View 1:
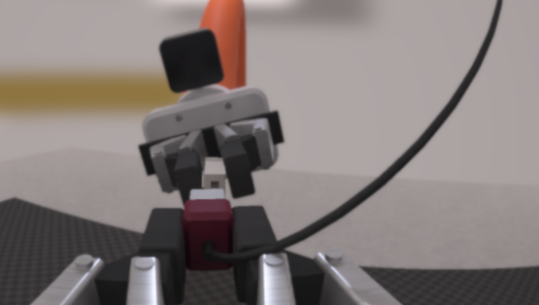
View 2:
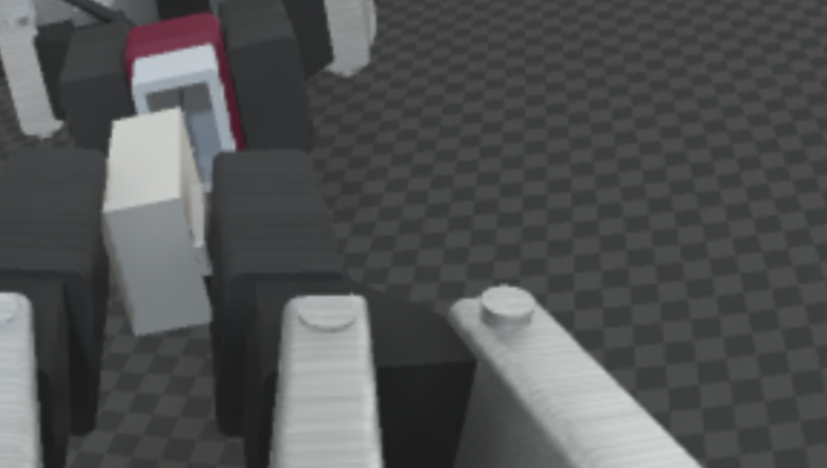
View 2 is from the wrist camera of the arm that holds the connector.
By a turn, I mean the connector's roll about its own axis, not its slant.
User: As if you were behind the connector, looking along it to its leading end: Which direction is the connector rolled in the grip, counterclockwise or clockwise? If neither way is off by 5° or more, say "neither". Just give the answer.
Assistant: Counterclockwise

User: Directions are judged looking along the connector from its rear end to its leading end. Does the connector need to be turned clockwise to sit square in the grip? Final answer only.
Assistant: Yes

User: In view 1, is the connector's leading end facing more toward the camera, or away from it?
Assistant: Toward

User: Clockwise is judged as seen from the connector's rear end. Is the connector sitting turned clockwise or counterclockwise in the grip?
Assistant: Counterclockwise

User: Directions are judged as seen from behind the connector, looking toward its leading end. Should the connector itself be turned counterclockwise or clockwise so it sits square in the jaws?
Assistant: Clockwise
